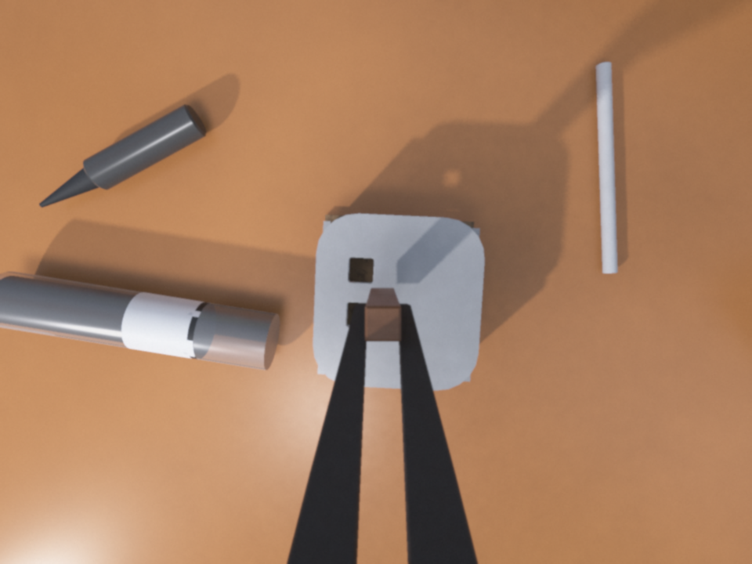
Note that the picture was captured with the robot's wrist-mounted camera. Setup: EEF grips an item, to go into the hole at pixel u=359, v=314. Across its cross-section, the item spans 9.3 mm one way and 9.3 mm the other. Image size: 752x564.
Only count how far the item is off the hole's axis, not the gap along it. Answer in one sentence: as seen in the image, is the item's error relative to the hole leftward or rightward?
Its error is rightward.
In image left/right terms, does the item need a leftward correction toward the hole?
Yes
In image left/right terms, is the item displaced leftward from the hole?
No
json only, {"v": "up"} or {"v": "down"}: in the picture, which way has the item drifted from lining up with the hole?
{"v": "up"}
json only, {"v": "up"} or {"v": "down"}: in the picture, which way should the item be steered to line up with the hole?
{"v": "down"}
